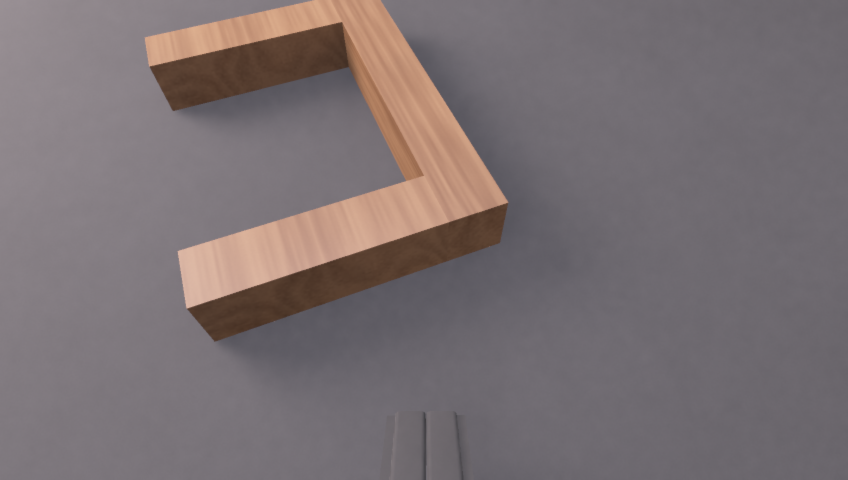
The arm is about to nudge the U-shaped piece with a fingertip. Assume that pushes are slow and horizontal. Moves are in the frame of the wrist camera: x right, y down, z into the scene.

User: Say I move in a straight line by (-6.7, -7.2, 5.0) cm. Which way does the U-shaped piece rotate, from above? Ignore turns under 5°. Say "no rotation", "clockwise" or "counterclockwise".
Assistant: clockwise

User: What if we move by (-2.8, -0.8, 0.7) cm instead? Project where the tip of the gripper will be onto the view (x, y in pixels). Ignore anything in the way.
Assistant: (341, 401)

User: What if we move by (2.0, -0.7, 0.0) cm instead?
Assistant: (489, 411)

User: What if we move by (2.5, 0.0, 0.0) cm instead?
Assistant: (504, 434)

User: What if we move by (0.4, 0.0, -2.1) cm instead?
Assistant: (439, 462)

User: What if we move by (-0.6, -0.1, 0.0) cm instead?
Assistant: (408, 429)
